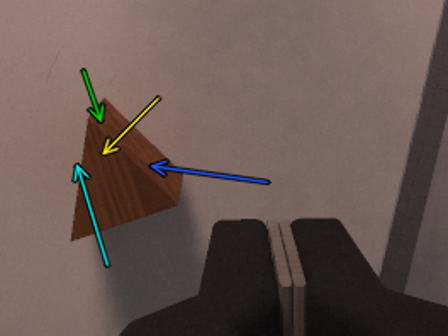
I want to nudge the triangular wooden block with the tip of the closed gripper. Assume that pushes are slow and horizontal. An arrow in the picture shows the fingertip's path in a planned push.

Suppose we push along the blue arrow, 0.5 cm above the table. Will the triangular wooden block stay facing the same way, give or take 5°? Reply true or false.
false
